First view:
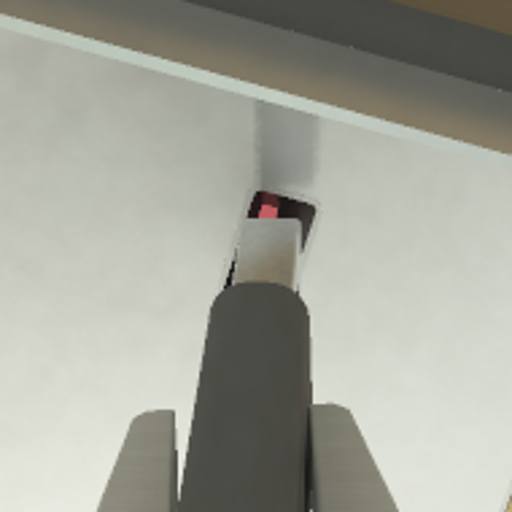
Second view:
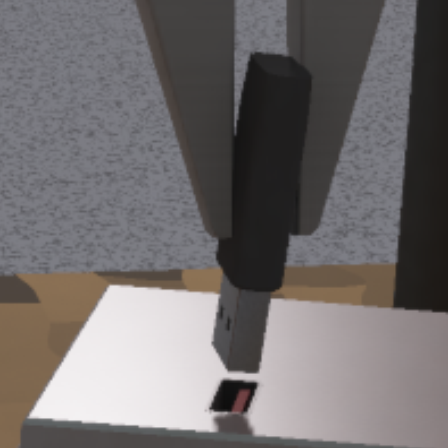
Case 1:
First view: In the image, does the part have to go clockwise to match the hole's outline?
Yes.

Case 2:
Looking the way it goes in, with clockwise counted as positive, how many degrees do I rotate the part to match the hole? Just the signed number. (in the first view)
+18

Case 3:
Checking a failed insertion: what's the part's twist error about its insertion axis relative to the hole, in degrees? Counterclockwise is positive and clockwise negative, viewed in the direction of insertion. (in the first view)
18°

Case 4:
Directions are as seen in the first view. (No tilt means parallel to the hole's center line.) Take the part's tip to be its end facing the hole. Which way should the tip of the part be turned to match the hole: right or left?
Left

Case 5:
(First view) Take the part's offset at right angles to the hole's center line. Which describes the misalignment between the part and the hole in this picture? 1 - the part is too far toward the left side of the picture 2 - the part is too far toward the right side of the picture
2

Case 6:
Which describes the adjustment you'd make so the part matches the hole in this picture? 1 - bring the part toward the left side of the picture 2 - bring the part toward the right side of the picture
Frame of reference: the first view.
1

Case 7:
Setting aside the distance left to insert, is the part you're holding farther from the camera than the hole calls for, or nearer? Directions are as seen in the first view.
Nearer

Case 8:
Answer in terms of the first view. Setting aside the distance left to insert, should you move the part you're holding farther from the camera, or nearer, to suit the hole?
Farther

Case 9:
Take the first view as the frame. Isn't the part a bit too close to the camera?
Yes

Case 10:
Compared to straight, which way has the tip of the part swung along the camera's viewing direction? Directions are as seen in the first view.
Toward the camera

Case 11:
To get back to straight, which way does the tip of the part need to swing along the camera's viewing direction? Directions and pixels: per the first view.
Away from the camera

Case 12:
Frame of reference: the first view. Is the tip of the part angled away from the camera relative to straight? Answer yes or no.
no
